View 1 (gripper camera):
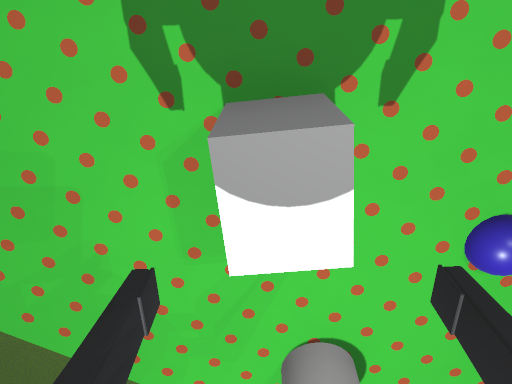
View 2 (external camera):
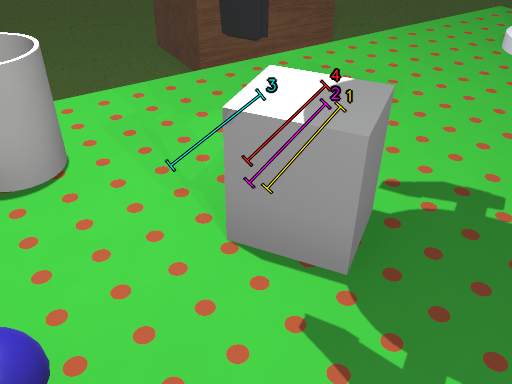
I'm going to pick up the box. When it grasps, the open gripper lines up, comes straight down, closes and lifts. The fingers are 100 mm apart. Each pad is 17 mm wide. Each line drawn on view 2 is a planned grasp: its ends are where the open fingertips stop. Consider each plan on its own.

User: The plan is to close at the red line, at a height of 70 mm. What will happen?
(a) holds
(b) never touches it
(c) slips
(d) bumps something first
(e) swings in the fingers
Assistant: a

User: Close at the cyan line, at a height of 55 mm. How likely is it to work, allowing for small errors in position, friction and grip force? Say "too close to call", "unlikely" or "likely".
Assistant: unlikely

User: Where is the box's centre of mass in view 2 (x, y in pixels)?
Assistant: (307, 165)
